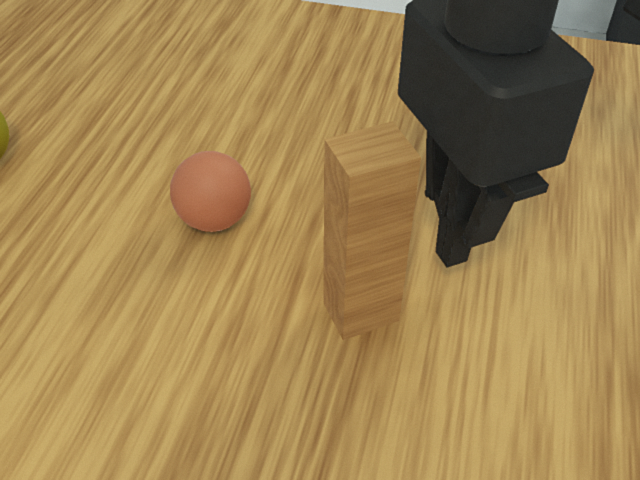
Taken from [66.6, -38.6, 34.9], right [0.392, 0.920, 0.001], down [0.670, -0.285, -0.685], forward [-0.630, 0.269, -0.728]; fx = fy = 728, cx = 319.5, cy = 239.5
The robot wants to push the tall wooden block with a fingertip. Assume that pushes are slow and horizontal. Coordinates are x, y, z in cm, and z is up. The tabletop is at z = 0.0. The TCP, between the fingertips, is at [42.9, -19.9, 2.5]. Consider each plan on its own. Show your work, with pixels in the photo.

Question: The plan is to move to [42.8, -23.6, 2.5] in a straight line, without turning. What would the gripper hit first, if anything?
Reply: Path of the gripper's tip: [451, 256] to [396, 273]
Height above the table: 2.5 cm to 2.5 cm
After 1.5 cm, the body of the gripper hits the tall wooden block at [391, 124].
Answer: The tall wooden block

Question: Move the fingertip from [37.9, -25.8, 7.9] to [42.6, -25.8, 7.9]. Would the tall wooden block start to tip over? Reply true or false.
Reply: Center of mass: [365, 239]
Path: [329, 162] to [364, 216]
The push is 7.9 cm up, and the edge of the base is 1.5 cm past the center of mass.
Tipping takes table friction over about 0.2, and most tables have more.
Answer: true

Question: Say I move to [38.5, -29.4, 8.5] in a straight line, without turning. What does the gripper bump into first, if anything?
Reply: Path of the gripper's tip: [451, 256] to [272, 178]
Height above the table: 2.5 cm to 8.5 cm
After 3.7 cm, a finger hits the tall wooden block at [391, 193].
Answer: The tall wooden block
